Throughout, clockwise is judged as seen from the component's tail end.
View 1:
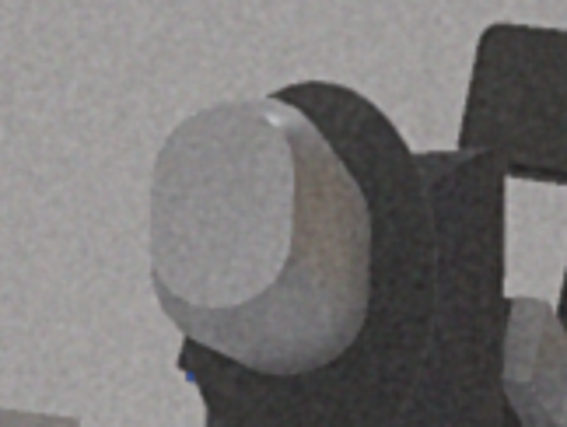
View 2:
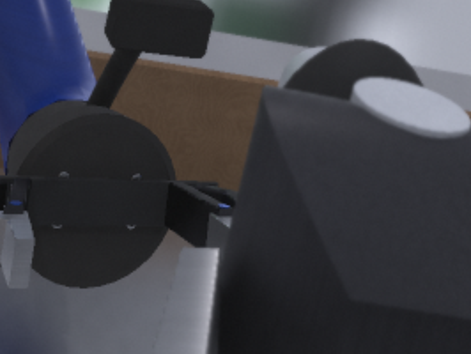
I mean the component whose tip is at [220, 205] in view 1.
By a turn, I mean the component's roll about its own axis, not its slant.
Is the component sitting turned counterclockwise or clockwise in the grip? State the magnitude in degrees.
11 degrees clockwise

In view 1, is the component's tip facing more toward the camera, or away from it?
toward
